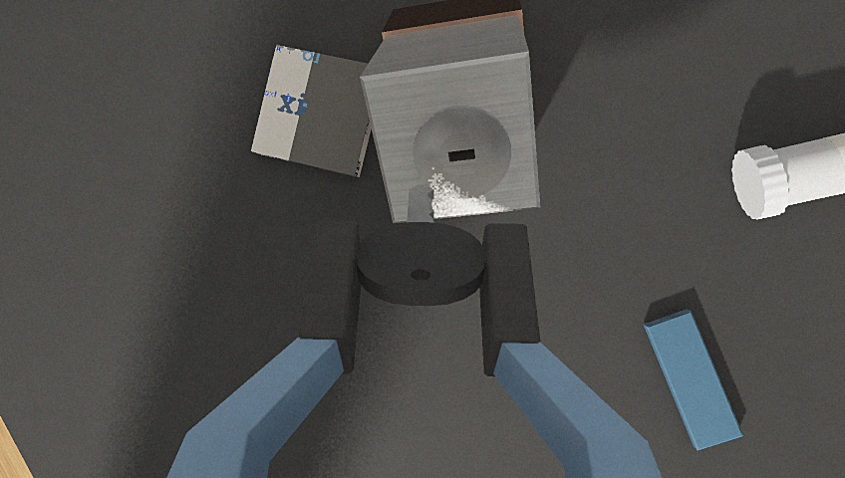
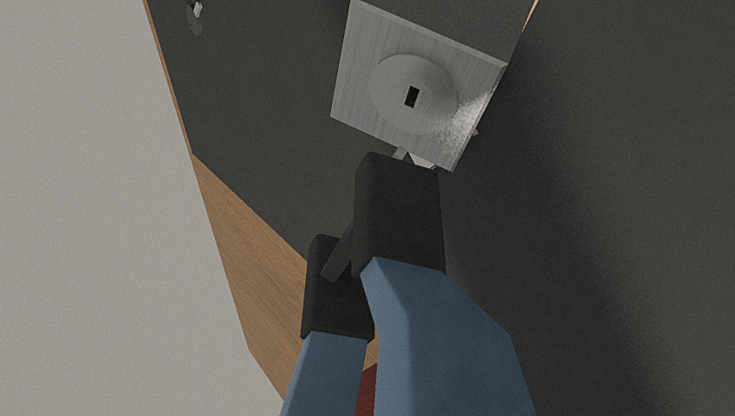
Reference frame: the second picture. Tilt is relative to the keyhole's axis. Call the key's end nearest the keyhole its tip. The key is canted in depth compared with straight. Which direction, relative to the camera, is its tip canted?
Away from the camera
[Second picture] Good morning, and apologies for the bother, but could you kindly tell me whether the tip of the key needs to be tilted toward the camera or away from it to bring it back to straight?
Toward
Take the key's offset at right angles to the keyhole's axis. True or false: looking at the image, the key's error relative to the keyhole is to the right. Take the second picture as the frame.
True
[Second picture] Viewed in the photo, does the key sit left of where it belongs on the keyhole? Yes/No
No
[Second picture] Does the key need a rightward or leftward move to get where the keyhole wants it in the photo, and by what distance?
Leftward, 5.2 mm
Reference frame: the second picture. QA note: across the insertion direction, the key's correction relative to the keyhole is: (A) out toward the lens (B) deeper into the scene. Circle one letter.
A
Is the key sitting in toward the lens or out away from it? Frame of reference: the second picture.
out
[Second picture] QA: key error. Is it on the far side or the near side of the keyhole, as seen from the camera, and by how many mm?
Far side, 10.3 mm
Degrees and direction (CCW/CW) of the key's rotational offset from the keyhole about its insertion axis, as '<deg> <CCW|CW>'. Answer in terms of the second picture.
11 CW
